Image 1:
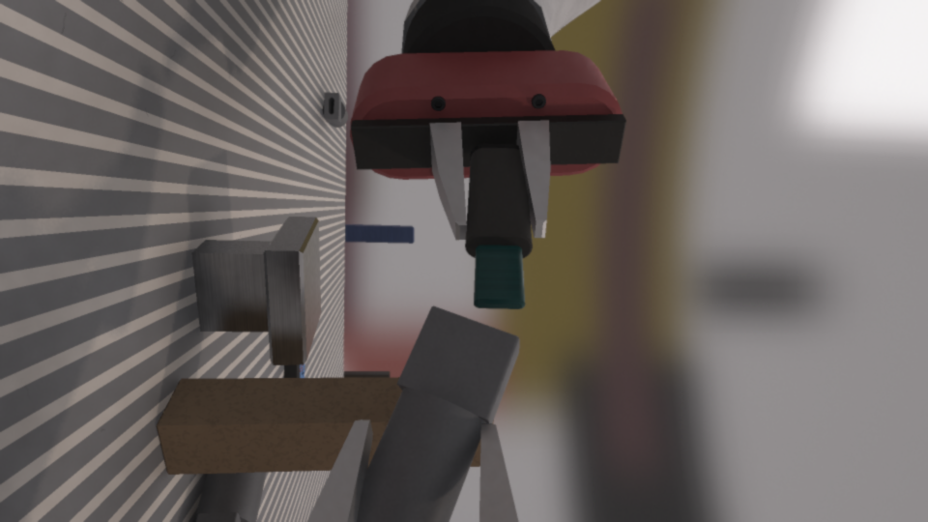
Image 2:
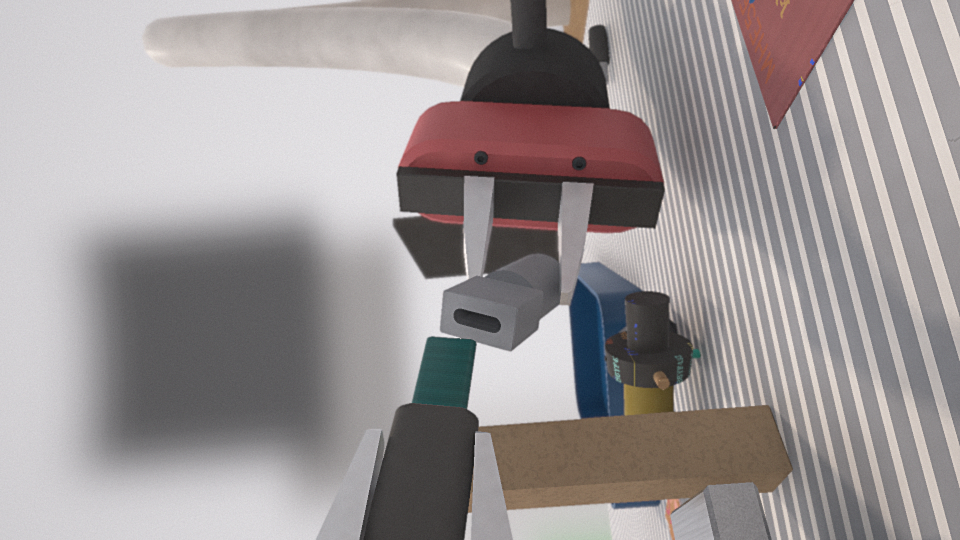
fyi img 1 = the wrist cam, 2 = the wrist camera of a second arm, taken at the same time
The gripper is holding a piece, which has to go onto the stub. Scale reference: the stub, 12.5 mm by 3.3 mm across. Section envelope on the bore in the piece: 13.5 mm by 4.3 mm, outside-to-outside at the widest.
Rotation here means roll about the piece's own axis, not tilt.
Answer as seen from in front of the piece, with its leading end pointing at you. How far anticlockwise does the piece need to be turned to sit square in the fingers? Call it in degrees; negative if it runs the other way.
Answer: +3.2
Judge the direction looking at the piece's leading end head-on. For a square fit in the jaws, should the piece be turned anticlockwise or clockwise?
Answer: Anticlockwise
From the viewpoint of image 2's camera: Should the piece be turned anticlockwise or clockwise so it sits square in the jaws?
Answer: Anticlockwise
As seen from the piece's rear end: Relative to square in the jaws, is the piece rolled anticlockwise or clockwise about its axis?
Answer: Anticlockwise
